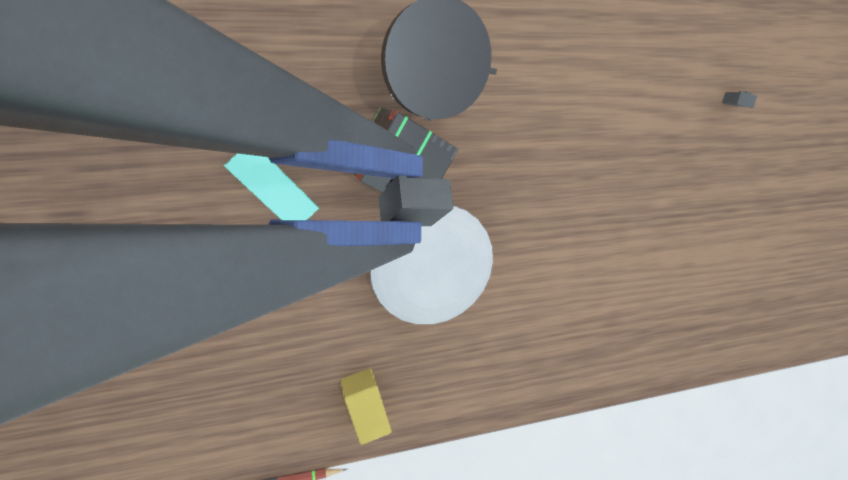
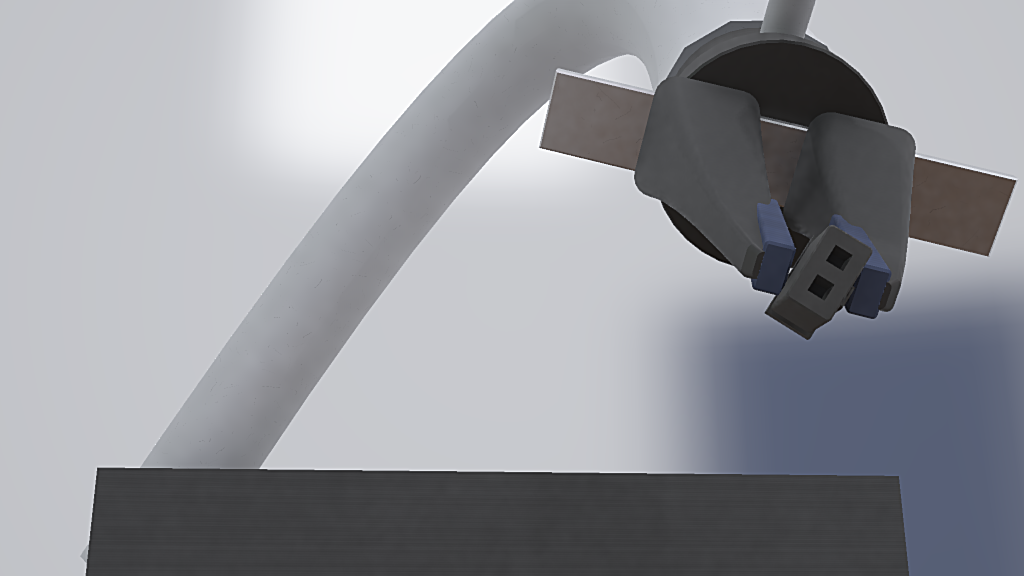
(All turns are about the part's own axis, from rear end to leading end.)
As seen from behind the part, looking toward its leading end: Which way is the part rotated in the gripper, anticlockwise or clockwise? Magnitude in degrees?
19° anticlockwise
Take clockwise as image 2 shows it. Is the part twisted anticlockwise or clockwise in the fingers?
Clockwise
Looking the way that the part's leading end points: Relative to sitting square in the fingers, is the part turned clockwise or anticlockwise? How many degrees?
19° anticlockwise
